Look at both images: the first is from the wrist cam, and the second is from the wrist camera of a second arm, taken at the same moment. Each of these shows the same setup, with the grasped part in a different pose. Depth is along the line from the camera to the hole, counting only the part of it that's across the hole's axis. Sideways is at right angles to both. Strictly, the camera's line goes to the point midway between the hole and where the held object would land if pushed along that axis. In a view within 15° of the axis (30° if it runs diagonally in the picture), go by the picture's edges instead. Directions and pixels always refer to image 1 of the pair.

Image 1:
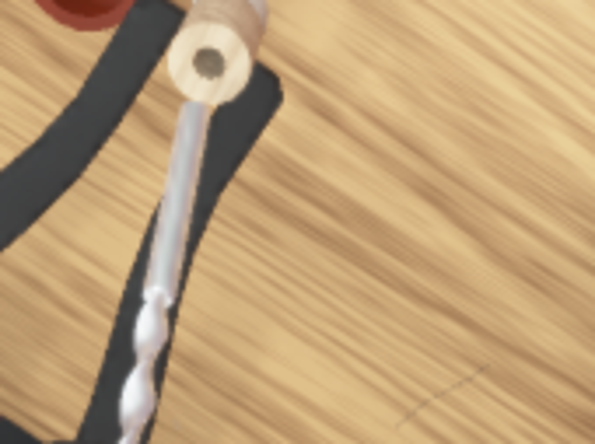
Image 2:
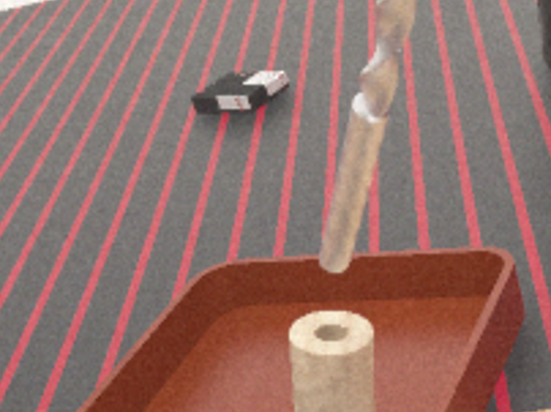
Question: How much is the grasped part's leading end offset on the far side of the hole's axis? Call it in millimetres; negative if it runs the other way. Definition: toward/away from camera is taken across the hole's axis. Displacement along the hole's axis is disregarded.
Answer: 2
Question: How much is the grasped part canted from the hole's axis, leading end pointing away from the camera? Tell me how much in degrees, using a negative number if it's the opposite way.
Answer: -29
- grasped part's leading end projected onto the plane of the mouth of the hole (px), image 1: (207, 82)
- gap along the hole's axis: 11 mm

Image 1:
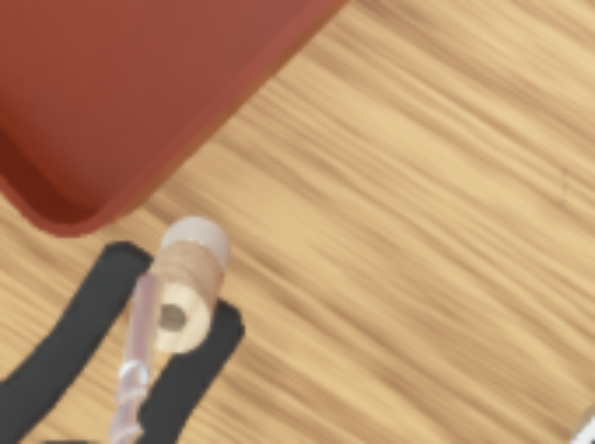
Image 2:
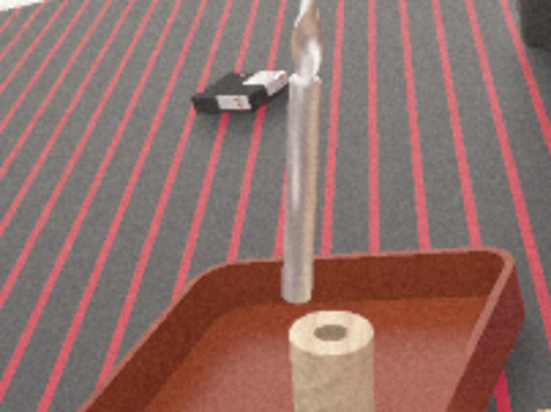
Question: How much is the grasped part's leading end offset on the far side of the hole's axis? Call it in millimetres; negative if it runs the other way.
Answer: -5
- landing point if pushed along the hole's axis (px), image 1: (153, 278)
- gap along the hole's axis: 2 mm

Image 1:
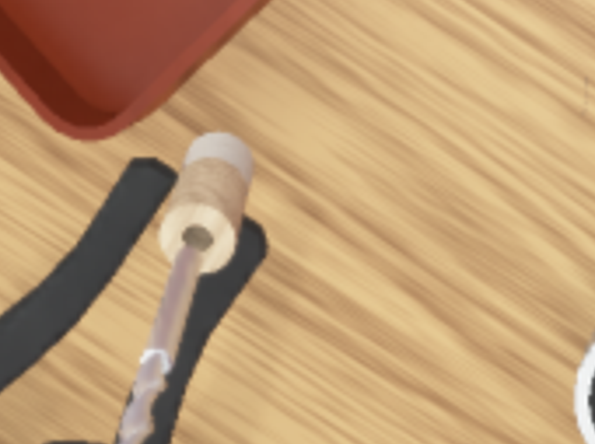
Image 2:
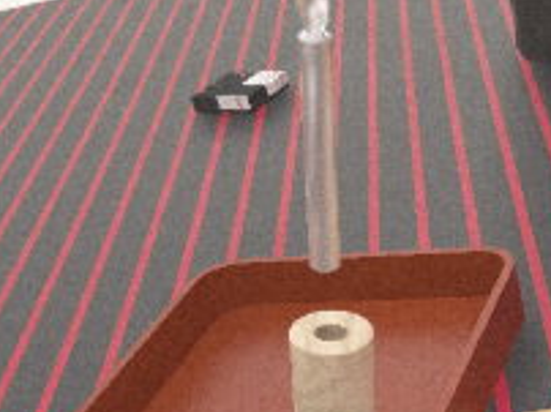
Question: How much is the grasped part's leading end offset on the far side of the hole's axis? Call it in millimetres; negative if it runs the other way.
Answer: -1
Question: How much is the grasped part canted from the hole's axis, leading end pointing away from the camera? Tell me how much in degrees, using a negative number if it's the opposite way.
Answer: 0
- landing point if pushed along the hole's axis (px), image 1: (197, 230)
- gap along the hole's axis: 9 mm

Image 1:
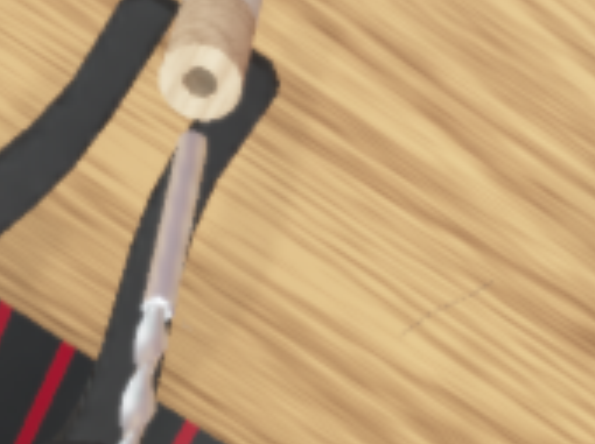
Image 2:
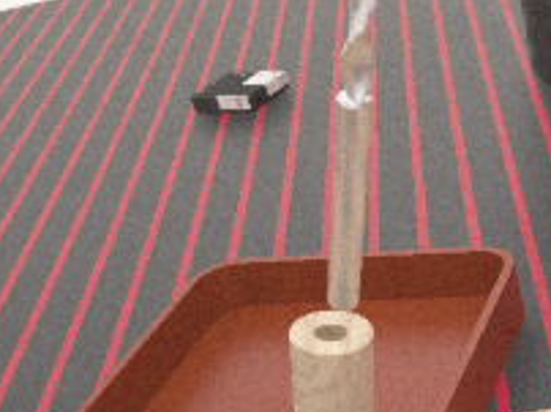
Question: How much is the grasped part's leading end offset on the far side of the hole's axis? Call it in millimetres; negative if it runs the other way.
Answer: 4
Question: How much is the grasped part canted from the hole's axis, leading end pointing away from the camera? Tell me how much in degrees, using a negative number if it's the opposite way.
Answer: -12
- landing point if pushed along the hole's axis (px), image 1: (200, 114)
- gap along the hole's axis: 7 mm

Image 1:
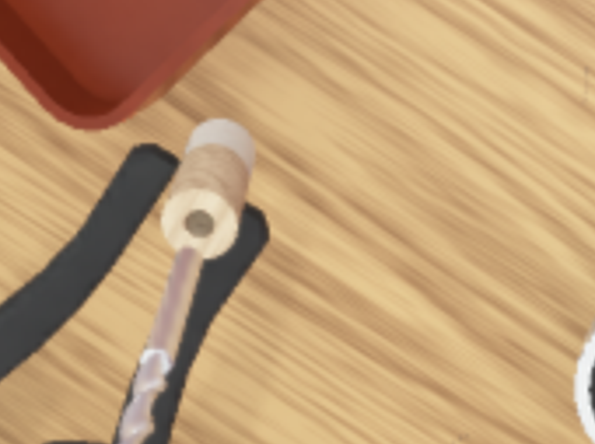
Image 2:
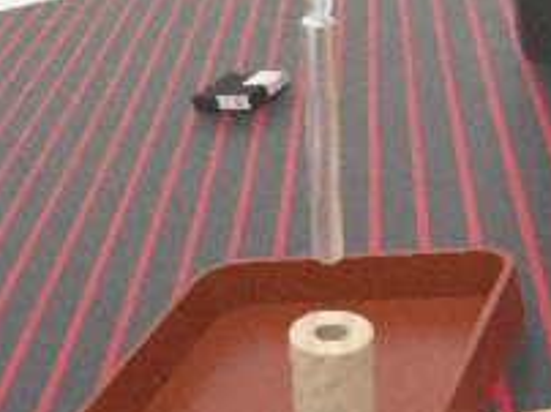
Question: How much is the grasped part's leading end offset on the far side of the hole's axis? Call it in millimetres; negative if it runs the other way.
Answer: 0
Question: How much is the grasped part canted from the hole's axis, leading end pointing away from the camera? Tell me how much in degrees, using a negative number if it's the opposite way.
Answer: 0
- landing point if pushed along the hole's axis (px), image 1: (199, 224)
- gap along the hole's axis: 11 mm
